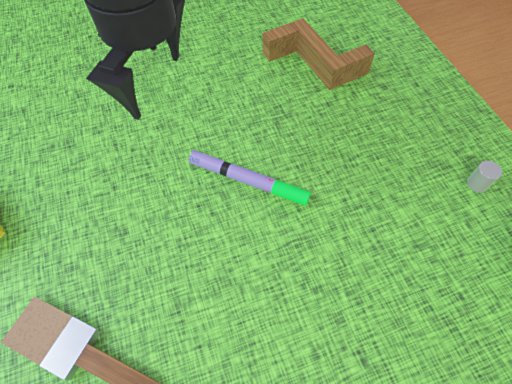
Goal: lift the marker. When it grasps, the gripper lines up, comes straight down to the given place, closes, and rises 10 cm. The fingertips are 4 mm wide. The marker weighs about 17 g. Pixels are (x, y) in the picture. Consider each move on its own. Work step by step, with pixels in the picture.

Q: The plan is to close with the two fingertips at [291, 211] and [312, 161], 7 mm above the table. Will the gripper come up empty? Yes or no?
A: Way in: clear.
The fingers overlap it by 10 mm from their tips.
Width at the pads: 16 mm
Once gripped, the pads press on it about 5° from head-on.
Weight: about 17 g
Center of mass: [248, 177], 58 mm horizontally from the middle of where it's gripped
The pads can hold that.
Answer: No

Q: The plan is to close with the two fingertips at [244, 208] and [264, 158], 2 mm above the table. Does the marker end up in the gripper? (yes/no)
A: Way in: clear.
The fingers overlap it by 14 mm from their tips.
Width at the pads: 15 mm
Once gripped, the pads press on it about 5° from head-on.
Weight: about 17 g
Center of mass: [248, 177], 7 mm horizontally from the middle of where it's gripped
The pads can hold that.
Answer: yes

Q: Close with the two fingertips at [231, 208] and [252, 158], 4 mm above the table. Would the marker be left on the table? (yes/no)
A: Way in: clear.
The fingers overlap it by 12 mm from their tips.
Width at the pads: 15 mm
Once gripped, the pads press on it head-on.
Weight: about 17 g
Center of mass: [248, 177], 6 mm horizontally from the middle of where it's gripped
The pads can hold that.
Answer: no
